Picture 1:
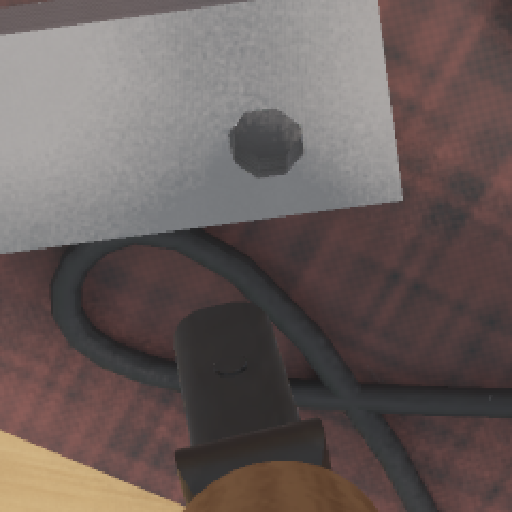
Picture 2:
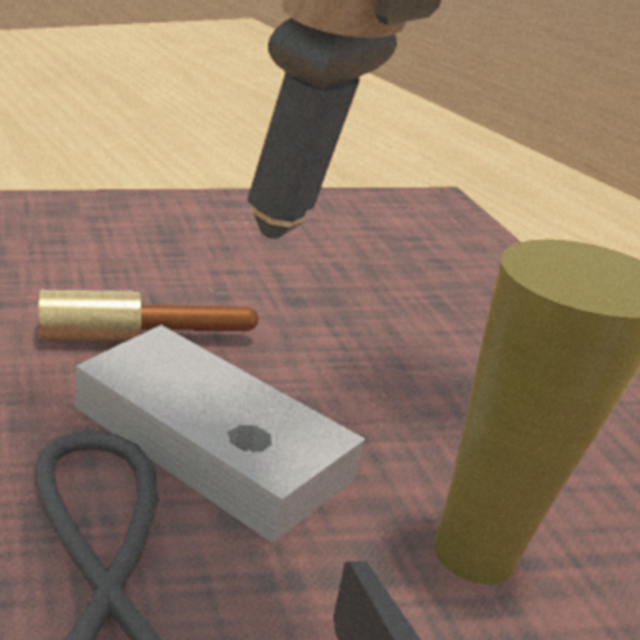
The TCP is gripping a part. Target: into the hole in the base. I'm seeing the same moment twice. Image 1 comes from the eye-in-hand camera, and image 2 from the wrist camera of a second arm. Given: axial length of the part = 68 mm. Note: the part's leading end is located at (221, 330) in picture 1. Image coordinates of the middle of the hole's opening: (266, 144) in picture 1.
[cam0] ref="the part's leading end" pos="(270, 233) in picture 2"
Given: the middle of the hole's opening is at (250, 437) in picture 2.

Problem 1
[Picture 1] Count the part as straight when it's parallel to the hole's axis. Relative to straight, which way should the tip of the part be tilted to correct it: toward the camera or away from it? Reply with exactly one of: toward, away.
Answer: toward

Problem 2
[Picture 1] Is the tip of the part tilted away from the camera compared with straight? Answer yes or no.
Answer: yes

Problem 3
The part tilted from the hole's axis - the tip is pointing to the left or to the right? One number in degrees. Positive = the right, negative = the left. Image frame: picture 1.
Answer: -9

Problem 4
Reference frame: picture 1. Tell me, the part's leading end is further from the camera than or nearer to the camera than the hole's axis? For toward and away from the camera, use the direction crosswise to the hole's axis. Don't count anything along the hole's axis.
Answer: Further

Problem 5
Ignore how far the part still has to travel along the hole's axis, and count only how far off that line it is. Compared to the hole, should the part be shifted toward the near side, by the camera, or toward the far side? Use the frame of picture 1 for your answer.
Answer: Toward the near side, 1 mm.
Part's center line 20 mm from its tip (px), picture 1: (240, 414)
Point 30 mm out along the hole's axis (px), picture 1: (261, 225)
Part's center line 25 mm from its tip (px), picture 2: (303, 134)
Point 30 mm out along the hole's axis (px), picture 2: (266, 343)
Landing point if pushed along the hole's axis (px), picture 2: (237, 430)
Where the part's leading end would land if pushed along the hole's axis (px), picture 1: (239, 147)

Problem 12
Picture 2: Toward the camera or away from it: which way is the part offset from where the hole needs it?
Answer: Away

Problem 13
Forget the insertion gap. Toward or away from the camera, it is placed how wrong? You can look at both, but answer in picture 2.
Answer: Too far away from the camera
